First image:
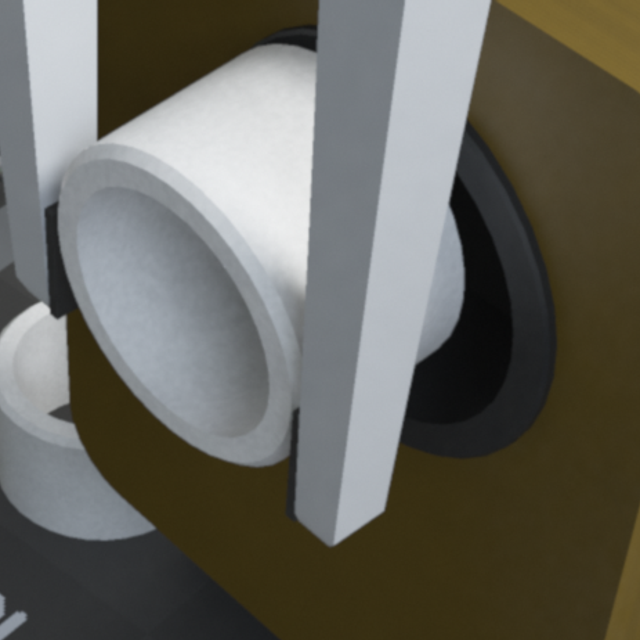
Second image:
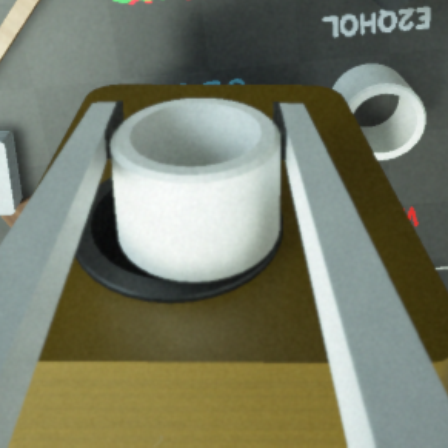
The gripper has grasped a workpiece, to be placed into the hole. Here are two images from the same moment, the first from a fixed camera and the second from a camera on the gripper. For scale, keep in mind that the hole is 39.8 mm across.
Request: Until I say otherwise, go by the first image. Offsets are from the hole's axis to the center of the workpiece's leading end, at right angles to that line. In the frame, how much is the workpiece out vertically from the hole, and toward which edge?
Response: 6 mm, toward the top edge
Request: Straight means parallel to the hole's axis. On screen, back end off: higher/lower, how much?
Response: Lower, 2°
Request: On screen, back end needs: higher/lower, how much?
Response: Higher, 2°
